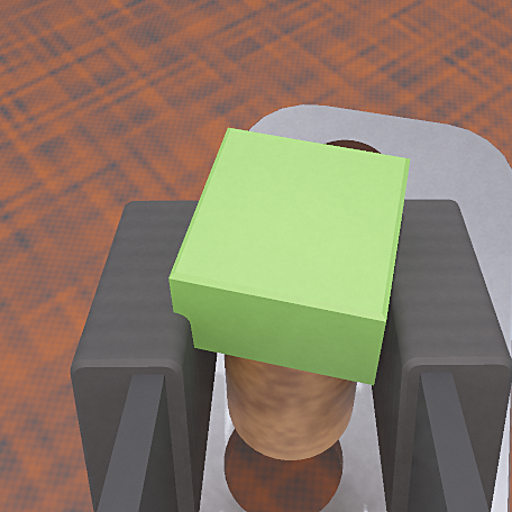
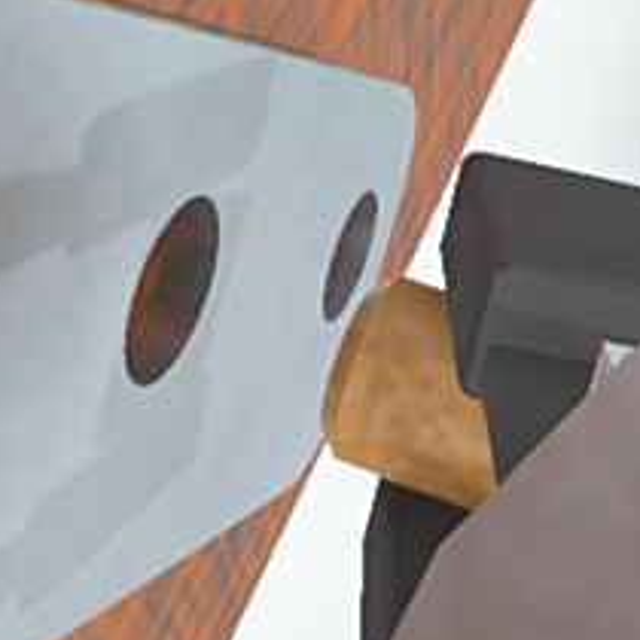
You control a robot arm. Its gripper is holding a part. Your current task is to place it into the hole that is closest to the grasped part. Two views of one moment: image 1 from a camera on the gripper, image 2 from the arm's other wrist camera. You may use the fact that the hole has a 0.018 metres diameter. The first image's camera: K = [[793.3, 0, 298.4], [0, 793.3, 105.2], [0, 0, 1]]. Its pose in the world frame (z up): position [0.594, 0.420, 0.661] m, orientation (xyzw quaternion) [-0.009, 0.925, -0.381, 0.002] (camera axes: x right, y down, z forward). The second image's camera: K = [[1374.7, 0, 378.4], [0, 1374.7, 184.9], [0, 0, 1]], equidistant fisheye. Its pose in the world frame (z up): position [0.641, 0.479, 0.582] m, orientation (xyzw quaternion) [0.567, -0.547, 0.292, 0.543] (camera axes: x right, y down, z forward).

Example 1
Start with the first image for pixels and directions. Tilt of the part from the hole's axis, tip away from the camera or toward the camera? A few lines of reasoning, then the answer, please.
Tip at [290, 403]
30 mm back along its center line: [295, 276]
If it were straight, that would be at [289, 283]
The difference has a component of 7.2 px away from the camera
At about 7.84 px/mm, that's 7.2 / 7.84 = 0.9 mm
Its back end leans asin(0.9 / 30) = 2° that way, so its tip points toward the camera
Answer: toward
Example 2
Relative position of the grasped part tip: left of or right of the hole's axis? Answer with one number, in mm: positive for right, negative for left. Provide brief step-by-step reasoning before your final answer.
Tip at [290, 403], hole at [283, 460]
Gap along the axis ≈ 16.7 mm
Pushed straight in, it lands at [290, 451]
Its miss has a component of 7.3 px right
Scale that way ≈ 6.62 px/mm
Offset = 7.3 / 6.62 = 1.1 mm
Answer: 1.1
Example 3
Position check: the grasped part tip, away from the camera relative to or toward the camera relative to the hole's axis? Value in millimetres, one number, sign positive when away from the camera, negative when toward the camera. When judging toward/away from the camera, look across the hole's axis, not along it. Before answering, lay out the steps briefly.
The first image: tip at [290, 403], hole at [283, 460]
The second image: tip at [349, 360], hole at [174, 291]
Let g be the gap along the axis, d the offset away from the first image's camera, and s the offset to the right in the first image
s ≈ 1.1 mm
In the first image it looks 7.1 mm out along the axis: 0.35 g + 0.94 d - 0.01 s = 7.1
In the second image it looks 16.2 mm out along the axis: 0.94 g + 0.32 d + 0.15 s = 16.2
Solving: g = 16.6 mm, d = 1.4 mm
Answer: 1.4
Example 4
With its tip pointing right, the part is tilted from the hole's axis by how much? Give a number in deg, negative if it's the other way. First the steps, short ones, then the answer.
Tip at [290, 403]
30 mm back along its center line: [295, 276]
If it were straight, that would be at [289, 283]
The difference has a component of 6.7 px right
At about 9.07 px/mm, that's 6.7 / 9.07 = 0.7 mm
Its back end leans asin(0.7 / 30) = 1° that way, so its tip points left
Answer: -1
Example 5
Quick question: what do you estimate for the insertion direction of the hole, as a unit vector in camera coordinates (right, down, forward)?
[0.00, 0.70, 0.71]
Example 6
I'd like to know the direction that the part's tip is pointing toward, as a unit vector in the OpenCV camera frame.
[-0.03, 0.73, 0.69]
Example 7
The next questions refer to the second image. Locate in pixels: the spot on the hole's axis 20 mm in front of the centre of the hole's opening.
[383, 366]
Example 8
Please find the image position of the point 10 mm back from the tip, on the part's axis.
[458, 399]
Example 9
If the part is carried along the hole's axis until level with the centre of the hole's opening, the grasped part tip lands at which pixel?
[178, 298]
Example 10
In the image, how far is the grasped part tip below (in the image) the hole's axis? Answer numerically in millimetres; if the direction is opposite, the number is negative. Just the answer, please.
0.5
